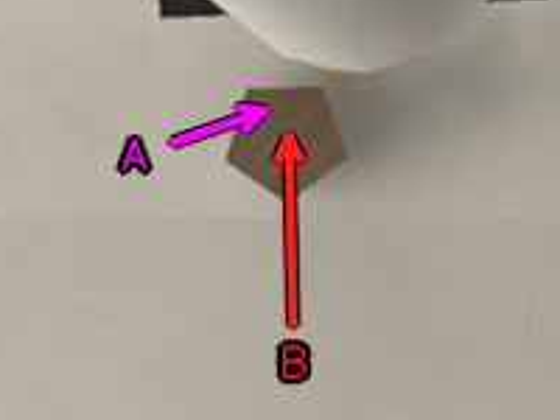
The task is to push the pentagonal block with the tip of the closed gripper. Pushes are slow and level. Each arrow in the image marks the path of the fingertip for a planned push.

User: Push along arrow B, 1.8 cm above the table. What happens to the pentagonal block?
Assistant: It slides along with almost no turn.
